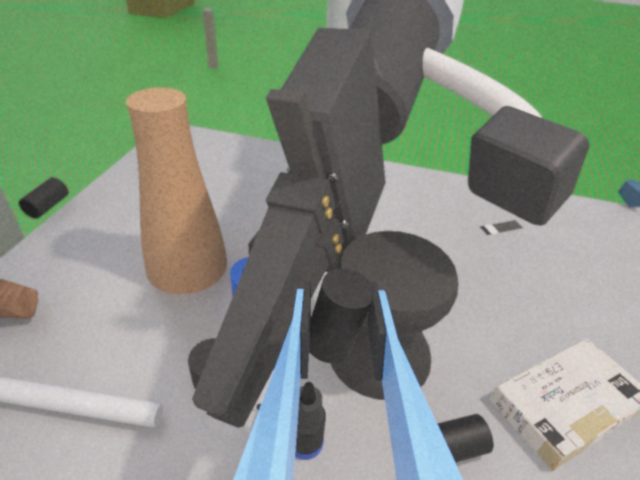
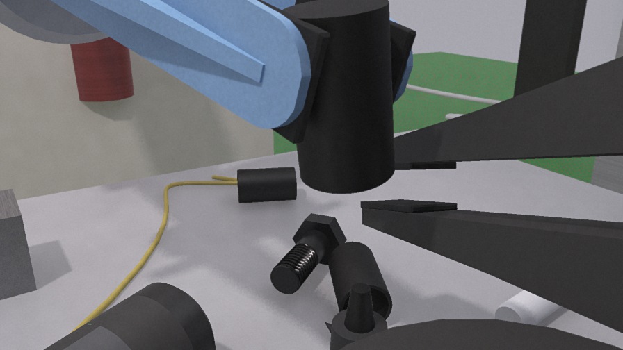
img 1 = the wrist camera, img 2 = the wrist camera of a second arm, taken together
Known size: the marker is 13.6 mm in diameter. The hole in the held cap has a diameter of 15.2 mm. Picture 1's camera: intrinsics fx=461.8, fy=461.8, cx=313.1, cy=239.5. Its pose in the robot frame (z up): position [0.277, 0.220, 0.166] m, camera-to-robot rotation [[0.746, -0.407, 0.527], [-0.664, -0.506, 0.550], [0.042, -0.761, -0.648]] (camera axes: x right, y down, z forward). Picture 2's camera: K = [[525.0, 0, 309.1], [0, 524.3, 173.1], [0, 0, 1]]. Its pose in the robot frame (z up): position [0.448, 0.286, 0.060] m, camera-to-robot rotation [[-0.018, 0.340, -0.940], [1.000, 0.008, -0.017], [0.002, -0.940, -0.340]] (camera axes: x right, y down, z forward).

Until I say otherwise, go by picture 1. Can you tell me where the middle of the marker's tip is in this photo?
[308, 385]
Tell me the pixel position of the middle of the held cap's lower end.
[328, 343]
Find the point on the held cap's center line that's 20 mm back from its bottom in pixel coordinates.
[341, 307]
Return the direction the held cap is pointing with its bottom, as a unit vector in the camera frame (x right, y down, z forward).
[-0.20, 0.75, 0.63]
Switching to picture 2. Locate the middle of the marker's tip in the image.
[361, 288]
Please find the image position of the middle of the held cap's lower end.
[347, 171]
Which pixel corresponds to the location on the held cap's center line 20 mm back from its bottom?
[338, 67]
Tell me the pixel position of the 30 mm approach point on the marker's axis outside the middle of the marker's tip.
[366, 155]
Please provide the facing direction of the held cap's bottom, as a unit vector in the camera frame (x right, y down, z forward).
[0.10, 0.89, 0.45]
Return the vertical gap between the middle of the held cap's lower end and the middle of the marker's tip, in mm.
28 mm
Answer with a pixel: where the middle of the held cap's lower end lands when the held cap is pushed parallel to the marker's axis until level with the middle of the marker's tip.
[343, 300]
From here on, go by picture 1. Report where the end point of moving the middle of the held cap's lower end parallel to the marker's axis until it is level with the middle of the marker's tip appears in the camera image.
[323, 385]
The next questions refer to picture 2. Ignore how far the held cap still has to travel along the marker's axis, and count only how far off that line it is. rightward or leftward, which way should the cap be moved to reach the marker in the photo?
rightward
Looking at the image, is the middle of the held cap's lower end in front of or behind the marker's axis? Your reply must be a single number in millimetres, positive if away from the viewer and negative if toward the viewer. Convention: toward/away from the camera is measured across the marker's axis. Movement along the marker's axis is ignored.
-5
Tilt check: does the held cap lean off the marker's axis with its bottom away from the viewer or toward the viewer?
Away
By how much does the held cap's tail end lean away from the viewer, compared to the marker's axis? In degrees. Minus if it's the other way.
-7
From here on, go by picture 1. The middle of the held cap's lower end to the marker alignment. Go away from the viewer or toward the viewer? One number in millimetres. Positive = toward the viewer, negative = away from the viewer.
1
